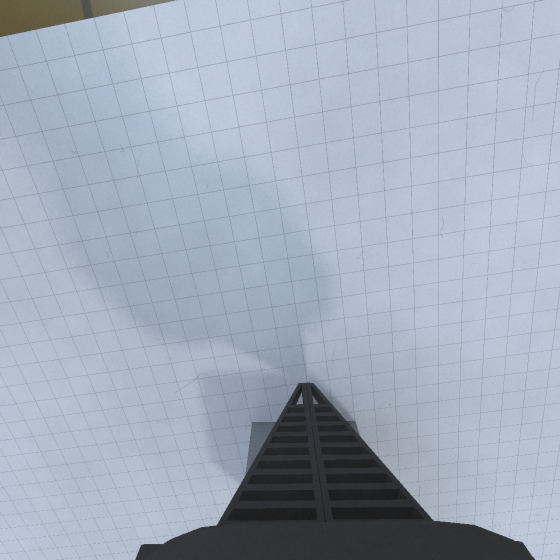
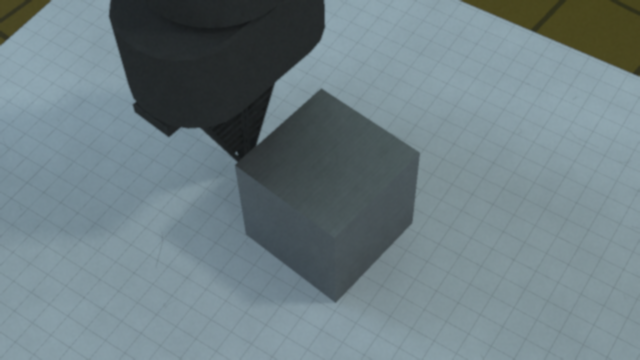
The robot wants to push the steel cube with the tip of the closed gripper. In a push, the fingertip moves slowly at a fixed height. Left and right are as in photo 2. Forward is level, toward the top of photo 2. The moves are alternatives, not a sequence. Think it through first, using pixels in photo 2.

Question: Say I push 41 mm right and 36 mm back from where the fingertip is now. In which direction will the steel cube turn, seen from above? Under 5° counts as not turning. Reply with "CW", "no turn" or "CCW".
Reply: Center of mass: (328, 195)
Path: (244, 159) to (330, 221)
Looking along the push, its line passes 1 mm left of the center of mass.
That leaves almost no lever to turn it.
Answer: no turn

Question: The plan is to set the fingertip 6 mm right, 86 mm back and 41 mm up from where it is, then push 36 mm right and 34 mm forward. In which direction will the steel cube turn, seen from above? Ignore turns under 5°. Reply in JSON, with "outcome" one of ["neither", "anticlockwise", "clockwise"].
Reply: Center of mass: (328, 195)
Path: (241, 273) to (332, 199)
Looking along the push, its line passes 12 mm right of the center of mass.
Pushing on the right turns it counterclockwise.
Answer: {"outcome": "anticlockwise"}

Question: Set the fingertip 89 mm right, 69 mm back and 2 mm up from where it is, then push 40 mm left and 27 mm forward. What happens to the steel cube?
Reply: Center of mass: (328, 195)
Path: (443, 283) to (350, 231)
The line of the push goes through the center of mass.
That leaves almost no lever to turn it.
Answer: It slides along with almost no turn.

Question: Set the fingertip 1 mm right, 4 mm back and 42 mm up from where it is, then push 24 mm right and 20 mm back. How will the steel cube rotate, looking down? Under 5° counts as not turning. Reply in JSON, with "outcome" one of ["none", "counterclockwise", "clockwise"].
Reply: Center of mass: (328, 195)
Path: (238, 111) to (292, 146)
Looking along the push, its line passes 1 mm right of the center of mass.
That leaves almost no lever to turn it.
Answer: {"outcome": "none"}

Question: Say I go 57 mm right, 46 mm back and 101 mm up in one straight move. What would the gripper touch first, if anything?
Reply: Path of the gripper's tip: (244, 159) to (371, 95)
Height above the table: 6 mm to 107 mm
After 40 mm, a finger hits the steel cube at (284, 120).
Answer: The steel cube

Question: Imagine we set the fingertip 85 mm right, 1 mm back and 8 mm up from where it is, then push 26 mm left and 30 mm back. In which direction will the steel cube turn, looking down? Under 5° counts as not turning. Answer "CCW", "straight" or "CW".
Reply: Center of mass: (328, 195)
Path: (423, 149) to (369, 203)
Looking along the push, its line passes 11 mm left of the center of mass.
Pushing on the left turns it clockwise.
Answer: CW

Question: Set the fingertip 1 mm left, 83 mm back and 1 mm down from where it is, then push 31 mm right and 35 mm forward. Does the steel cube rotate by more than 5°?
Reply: Center of mass: (328, 195)
Path: (233, 317) to (306, 246)
The line of the push goes through the center of mass.
That leaves almost no lever to turn it.
Answer: No.

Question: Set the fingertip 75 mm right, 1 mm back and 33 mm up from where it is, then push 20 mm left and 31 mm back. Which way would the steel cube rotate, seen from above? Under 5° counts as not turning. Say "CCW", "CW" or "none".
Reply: Center of mass: (328, 195)
Path: (406, 116) to (364, 172)
Looking along the push, its line passes 11 mm left of the center of mass.
Pushing on the left turns it clockwise.
Answer: CW
